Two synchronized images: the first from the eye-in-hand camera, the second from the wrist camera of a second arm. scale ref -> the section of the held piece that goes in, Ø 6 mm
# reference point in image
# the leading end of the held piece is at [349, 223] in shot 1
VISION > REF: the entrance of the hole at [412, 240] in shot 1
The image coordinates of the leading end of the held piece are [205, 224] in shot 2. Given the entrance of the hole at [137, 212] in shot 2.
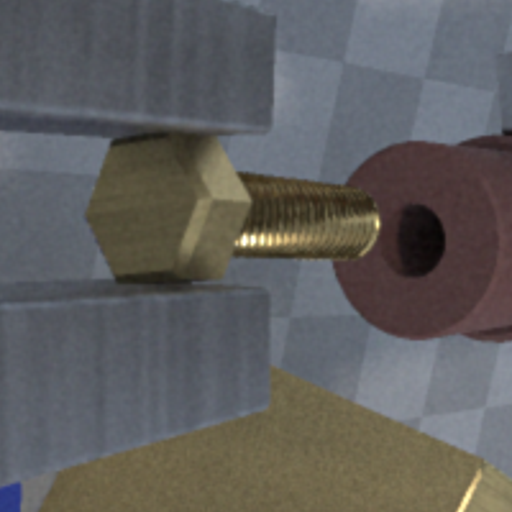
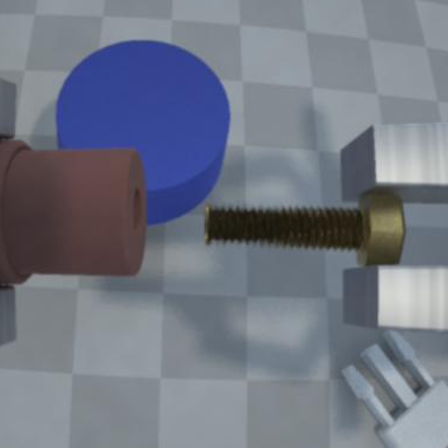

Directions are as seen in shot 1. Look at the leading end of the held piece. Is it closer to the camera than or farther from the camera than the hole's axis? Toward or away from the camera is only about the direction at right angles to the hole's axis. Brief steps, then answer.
Shot 1: leading end at [349, 223], hole at [412, 240]
Shot 2: leading end at [205, 224], hole at [137, 212]
Let g be the gap along the axis, d the offset away from shot 1's camera, and s the offset downward in shot 1
s ≈ -1.5 mm
In shot 1 it looks 4.9 mm out along the axis: 0.48 g + 0.88 d + 0.01 s = 4.9
In shot 2 it looks 8.9 mm out along the axis: 0.99 g + 0.17 d + 0.02 s = 8.9
Solving: g = 8.9 mm, d = 0.7 mm
Answer: Farther
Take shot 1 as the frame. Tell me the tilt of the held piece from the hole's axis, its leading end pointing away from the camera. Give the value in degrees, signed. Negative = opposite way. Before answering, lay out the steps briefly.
If it were straight, the held piece would be seen about 31° from end-on
It's seen about 32° from end-on
Its rear end leans 32 - 31 = 1° farther from the camera, so its leading end points closer to the camera
Answer: -1
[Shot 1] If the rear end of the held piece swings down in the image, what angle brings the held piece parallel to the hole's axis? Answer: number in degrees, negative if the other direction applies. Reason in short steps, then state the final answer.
Leading end at [349, 223]
20 mm back along its center line: [192, 211]
If it were straight, that would be at [193, 222]
The difference has a component of 11.8 px up in the image
At about 15.28 px/mm, that's 11.8 / 15.28 = 0.8 mm
Its rear end leans asin(0.8 / 20) = 2° that way, so its leading end points down in the image
Answer: 2
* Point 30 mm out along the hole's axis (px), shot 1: [192, 245]
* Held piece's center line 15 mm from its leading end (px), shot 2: [320, 228]
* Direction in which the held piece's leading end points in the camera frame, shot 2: [-0.99, -0.04, 0.12]
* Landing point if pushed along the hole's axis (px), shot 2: [138, 223]
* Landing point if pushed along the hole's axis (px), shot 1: [404, 223]
